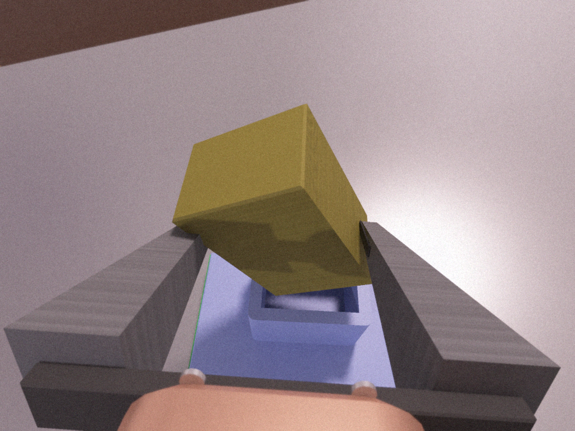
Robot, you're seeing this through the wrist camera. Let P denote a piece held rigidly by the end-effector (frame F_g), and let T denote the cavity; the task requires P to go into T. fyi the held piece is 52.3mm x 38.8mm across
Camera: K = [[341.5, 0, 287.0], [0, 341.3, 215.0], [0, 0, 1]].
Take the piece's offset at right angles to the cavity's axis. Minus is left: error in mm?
4 mm
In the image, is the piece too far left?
No
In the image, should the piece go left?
Yes
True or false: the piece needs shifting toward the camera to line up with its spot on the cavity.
True
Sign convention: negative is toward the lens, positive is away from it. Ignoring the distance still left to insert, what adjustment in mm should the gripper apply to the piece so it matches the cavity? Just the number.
-5
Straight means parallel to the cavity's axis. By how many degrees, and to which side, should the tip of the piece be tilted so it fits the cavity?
27° to the left
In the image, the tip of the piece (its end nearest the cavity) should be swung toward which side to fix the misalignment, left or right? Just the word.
left
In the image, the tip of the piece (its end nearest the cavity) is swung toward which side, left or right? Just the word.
right
